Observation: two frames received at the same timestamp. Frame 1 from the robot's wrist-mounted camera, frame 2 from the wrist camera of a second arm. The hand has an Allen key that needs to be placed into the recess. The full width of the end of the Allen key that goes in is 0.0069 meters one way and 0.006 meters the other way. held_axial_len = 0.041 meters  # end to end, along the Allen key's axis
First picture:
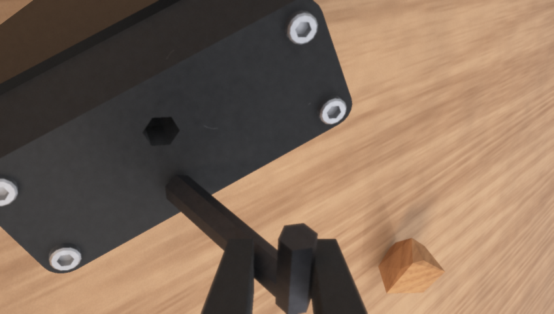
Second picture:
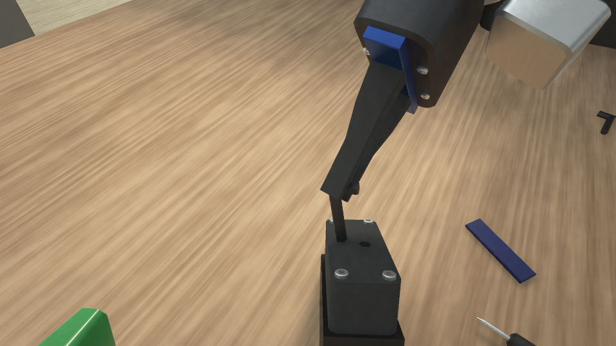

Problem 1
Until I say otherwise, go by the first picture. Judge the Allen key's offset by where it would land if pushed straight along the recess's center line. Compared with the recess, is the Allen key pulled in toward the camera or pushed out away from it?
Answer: Pushed out
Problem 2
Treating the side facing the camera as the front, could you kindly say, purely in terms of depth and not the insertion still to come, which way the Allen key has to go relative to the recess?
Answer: Toward the front
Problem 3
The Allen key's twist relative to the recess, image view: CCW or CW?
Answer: CW
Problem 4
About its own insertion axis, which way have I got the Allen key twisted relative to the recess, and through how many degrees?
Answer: Clockwise, through 21.7 degrees.
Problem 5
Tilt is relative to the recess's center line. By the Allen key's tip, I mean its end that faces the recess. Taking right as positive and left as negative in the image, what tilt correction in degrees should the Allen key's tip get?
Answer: 20.8°
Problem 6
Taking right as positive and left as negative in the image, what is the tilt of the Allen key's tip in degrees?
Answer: -20.8°
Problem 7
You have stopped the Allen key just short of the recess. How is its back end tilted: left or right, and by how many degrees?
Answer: Right, 20.8°
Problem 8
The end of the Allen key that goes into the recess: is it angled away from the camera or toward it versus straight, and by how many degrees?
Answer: Toward the camera, 6.8°
